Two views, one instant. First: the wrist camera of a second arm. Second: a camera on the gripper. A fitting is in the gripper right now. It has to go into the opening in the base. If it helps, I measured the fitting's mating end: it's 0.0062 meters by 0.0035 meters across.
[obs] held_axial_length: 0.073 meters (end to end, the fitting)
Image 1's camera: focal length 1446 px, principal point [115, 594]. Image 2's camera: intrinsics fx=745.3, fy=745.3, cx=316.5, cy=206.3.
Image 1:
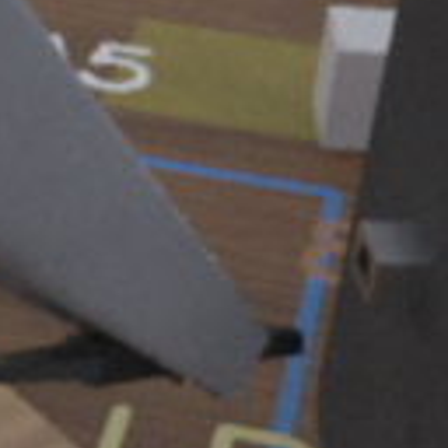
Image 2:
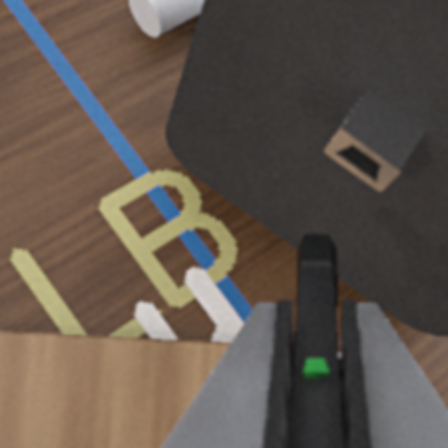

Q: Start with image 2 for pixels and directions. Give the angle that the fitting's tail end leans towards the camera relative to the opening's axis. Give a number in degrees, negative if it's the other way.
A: 13
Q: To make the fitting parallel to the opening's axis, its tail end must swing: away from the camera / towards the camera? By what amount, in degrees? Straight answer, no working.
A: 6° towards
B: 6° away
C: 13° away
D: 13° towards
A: C
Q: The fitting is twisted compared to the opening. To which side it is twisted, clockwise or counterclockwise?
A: Counterclockwise
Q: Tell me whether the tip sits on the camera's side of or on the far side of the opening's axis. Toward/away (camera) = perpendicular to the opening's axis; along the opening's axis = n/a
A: far side
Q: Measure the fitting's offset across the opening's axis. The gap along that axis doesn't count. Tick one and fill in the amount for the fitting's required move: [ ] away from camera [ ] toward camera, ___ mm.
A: Toward camera, 12 mm
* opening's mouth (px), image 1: [363, 263]
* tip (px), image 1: [293, 338]
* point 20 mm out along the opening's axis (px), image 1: [224, 264]
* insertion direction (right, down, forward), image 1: [0.99, -0.04, 0.13]
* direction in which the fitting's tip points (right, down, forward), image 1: [0.80, -0.18, 0.58]
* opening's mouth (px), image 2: [361, 161]
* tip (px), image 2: [316, 240]
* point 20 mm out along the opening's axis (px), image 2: [291, 267]
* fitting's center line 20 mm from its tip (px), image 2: [316, 361]
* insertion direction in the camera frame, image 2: [0.49, -0.73, 0.49]
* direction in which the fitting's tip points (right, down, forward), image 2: [0.00, -0.80, 0.60]
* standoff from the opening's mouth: 9 mm
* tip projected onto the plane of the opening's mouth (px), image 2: [343, 198]
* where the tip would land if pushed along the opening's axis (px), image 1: [351, 338]
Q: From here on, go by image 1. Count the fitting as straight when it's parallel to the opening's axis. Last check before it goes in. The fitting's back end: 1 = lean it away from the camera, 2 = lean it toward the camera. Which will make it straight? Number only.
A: 1
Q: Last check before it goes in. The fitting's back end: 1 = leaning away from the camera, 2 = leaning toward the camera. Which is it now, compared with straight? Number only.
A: 2
